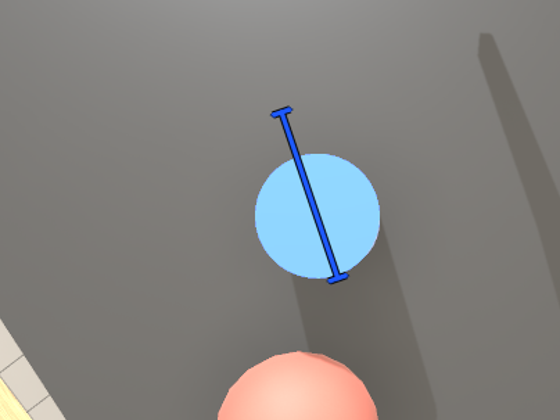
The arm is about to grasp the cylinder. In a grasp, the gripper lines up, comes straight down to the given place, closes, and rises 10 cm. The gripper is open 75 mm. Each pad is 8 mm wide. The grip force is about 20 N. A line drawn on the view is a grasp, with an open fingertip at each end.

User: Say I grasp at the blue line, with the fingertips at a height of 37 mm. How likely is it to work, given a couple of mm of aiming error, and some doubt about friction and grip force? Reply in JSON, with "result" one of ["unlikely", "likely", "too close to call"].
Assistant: {"result": "likely"}
